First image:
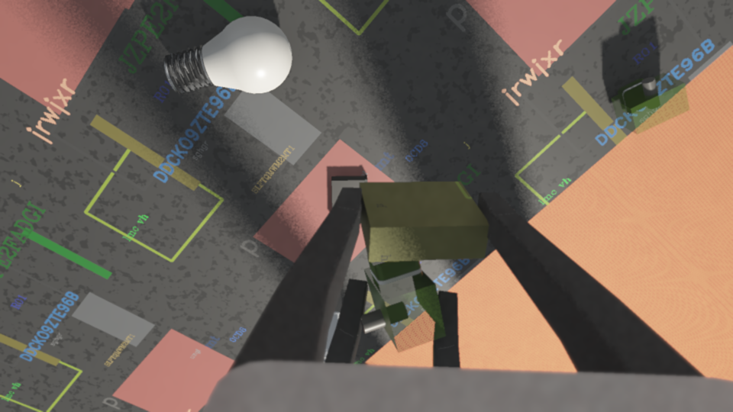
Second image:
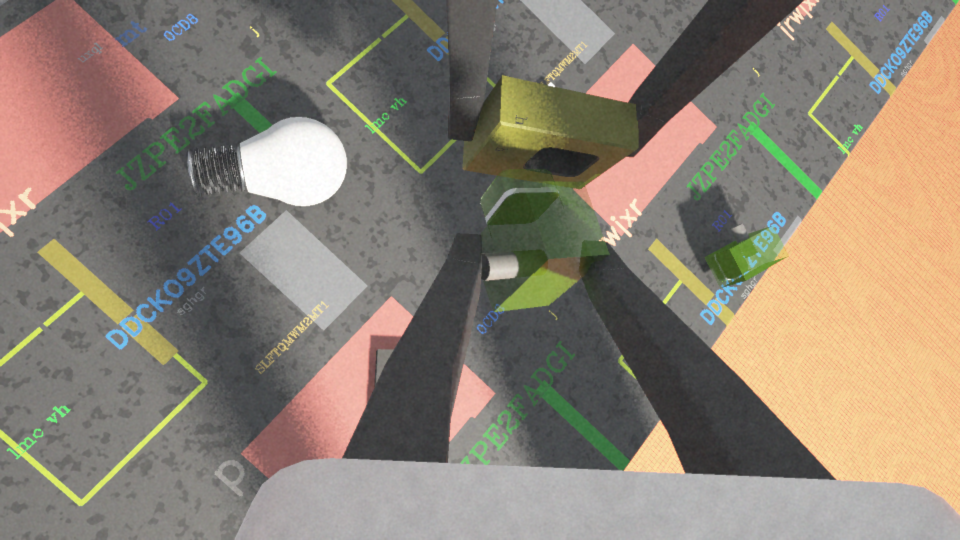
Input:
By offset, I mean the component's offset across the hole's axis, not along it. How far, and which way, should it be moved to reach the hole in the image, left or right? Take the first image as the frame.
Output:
15.6 mm right
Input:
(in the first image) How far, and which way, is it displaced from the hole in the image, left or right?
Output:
15.6 mm left
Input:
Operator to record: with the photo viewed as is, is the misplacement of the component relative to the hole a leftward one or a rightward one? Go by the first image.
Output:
Leftward
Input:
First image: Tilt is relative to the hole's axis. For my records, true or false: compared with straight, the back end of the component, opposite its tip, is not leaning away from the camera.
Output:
True
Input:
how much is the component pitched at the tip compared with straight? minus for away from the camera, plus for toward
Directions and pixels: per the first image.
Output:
-10°
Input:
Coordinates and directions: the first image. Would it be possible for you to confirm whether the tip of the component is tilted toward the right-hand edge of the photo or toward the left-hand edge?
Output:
It is tilted toward the left-hand edge.
